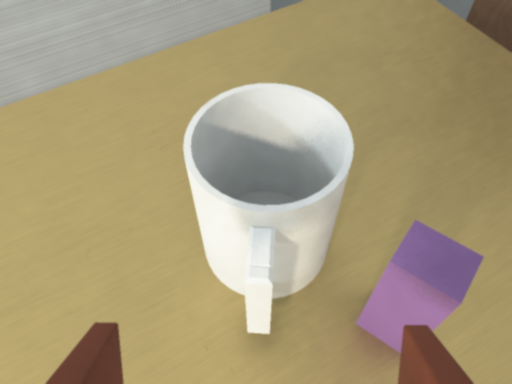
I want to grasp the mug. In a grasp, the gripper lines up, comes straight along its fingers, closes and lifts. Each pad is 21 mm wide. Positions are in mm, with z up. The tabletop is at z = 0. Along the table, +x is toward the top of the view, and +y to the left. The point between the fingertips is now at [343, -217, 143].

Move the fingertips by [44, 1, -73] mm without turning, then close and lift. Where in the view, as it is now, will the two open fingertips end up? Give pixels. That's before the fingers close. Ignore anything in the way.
[178, 299] and [338, 300]

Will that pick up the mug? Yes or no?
Yes
